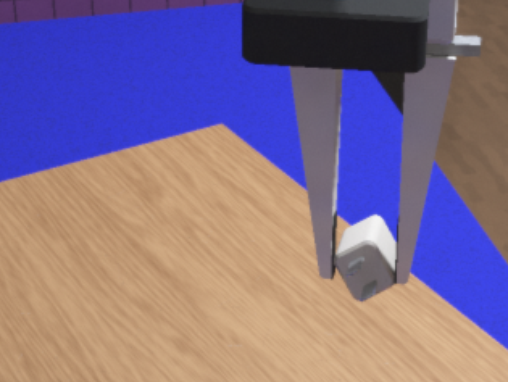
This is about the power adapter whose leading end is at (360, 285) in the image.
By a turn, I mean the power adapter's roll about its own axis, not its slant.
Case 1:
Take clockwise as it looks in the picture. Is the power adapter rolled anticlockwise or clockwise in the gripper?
anticlockwise
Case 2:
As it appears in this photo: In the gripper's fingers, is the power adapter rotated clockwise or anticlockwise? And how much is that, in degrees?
31° anticlockwise
